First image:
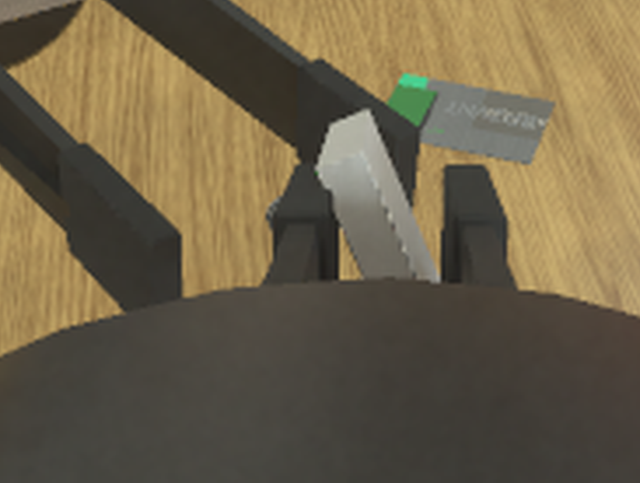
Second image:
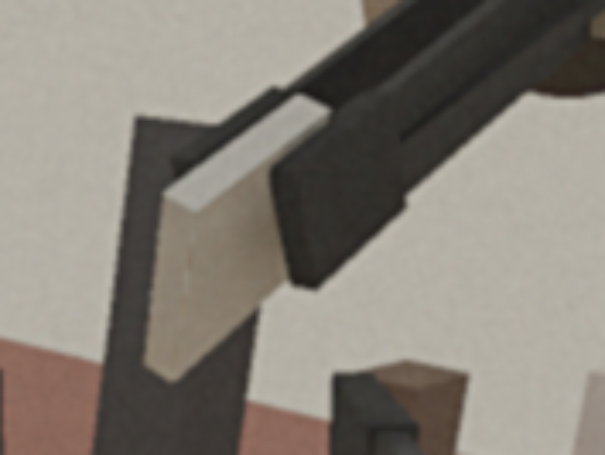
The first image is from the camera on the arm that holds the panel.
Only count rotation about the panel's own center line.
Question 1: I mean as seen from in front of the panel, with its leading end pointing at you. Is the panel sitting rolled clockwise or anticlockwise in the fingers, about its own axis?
Clockwise
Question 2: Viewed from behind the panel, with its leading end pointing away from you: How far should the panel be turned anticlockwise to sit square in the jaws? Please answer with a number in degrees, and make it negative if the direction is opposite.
-23
